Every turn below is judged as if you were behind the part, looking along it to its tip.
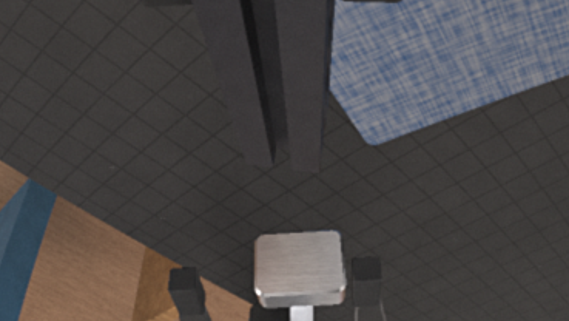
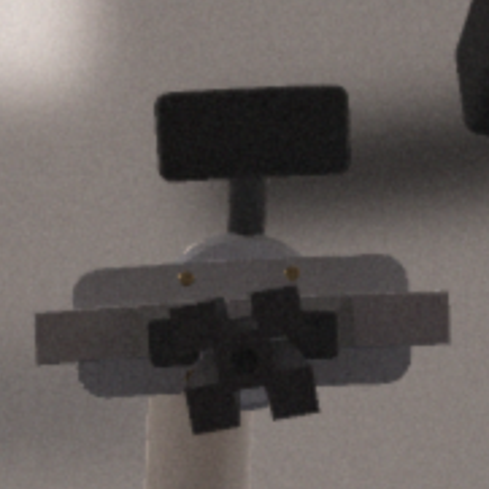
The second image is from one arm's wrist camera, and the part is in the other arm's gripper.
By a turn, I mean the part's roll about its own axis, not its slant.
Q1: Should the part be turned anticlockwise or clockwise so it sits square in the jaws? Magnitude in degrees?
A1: 7.6° anticlockwise
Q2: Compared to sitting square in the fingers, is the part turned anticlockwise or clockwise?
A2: clockwise
